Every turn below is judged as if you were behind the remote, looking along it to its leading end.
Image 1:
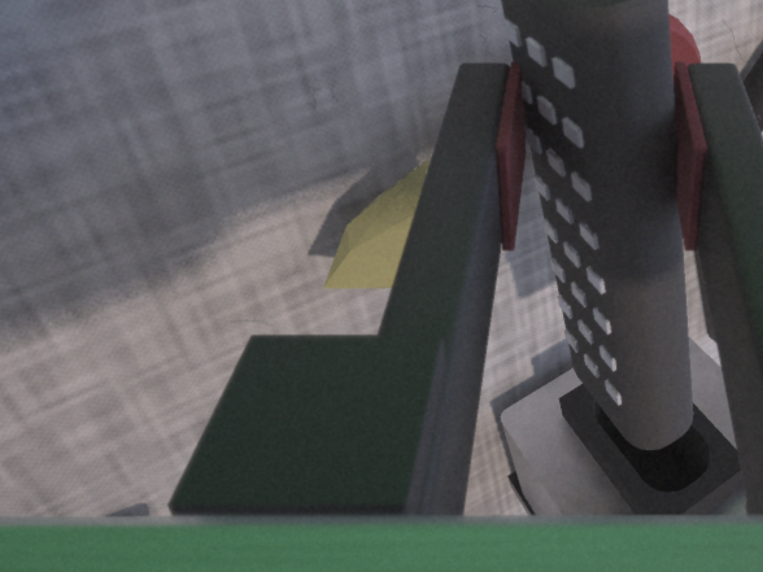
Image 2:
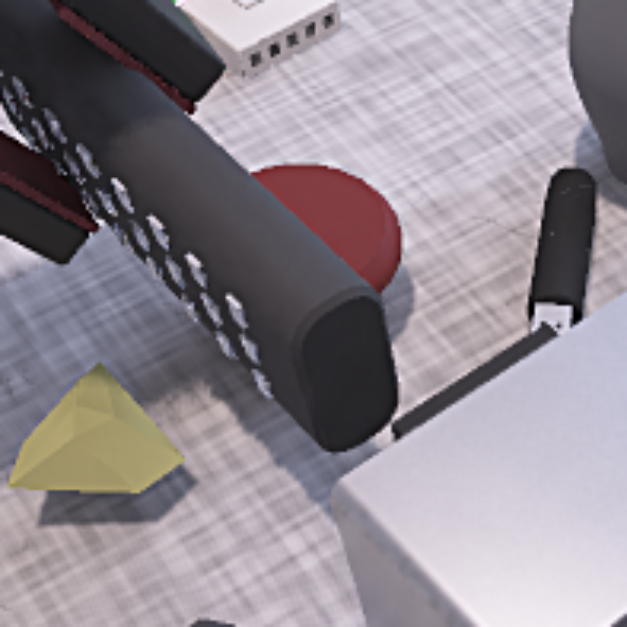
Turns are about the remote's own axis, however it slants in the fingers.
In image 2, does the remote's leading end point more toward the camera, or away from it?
Toward
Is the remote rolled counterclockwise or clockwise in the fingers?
Counterclockwise
